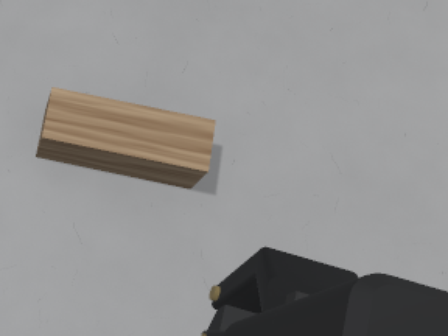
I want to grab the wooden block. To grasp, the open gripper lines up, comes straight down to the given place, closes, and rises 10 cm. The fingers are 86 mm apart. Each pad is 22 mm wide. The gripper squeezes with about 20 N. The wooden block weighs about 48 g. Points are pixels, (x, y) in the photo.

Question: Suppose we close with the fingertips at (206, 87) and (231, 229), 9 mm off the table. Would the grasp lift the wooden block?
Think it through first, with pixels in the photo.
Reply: Way in: clear.
The fingers overlap it by 20 mm from their tips.
They only catch its edge, so the first finger pushes it aside.
Answer: No
